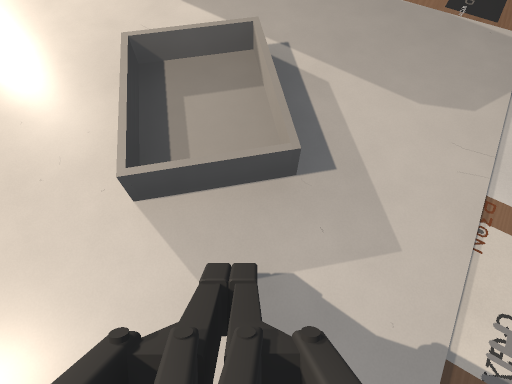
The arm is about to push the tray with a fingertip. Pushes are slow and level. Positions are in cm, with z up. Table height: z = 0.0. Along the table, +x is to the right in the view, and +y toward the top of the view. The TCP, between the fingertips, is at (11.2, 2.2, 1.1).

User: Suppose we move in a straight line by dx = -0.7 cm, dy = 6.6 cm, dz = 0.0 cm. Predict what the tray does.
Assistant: It slides along with almost no turn.

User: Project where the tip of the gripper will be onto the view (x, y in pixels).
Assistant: (223, 153)

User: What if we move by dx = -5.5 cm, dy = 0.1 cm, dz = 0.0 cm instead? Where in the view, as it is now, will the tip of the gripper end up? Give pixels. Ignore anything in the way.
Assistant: (94, 285)
